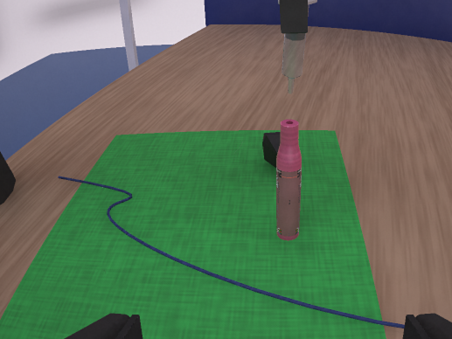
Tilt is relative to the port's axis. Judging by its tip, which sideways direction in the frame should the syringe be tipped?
Right
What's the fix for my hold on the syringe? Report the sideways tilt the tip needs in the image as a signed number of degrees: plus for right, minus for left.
4°
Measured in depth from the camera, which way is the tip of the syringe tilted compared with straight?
Away from the camera
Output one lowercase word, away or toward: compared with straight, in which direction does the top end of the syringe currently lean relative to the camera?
toward
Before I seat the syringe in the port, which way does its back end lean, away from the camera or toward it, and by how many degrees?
Toward the camera, by 13 degrees.
